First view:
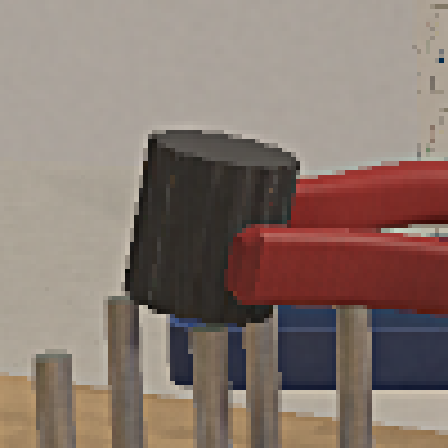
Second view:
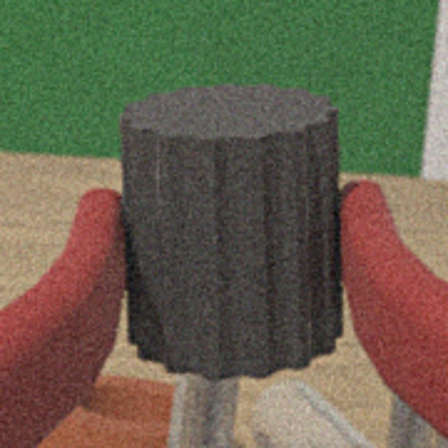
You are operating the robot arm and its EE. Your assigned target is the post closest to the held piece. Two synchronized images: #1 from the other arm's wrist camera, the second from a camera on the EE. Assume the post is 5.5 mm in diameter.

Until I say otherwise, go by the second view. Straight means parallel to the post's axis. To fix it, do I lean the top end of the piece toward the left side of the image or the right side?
Right side
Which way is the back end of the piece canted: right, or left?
It's canted left.
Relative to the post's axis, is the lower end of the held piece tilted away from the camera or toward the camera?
away
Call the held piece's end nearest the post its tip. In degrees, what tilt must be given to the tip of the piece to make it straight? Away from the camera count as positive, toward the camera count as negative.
-10°
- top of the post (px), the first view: (208, 327)
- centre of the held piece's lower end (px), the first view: (197, 301)
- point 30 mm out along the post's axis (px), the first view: (199, 128)
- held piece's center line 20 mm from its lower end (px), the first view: (220, 172)
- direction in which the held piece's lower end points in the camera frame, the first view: [-0.15, 0.96, 0.25]
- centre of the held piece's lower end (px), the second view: (235, 333)
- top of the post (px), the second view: (214, 370)
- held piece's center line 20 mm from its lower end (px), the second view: (229, 144)
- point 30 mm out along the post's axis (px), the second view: (250, 79)
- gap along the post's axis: 4 mm
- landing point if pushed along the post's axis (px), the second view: (231, 370)
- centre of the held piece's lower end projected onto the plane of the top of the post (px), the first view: (198, 326)
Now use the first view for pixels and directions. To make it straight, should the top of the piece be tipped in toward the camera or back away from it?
It should be tipped 3 degrees back away from the camera.
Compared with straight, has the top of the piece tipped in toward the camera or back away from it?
It has tipped 3 degrees in toward the camera.
